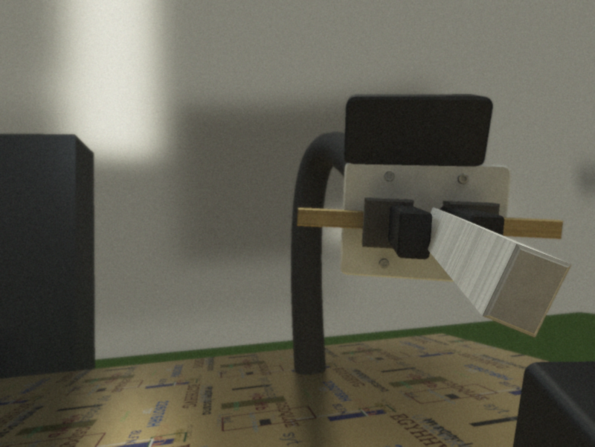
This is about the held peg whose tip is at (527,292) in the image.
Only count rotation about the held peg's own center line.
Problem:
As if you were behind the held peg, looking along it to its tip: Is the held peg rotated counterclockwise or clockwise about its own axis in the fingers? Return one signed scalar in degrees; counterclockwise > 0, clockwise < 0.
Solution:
19
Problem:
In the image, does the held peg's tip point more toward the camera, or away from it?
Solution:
Toward
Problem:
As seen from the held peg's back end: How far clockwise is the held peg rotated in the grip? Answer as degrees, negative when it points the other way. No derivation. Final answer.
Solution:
-19
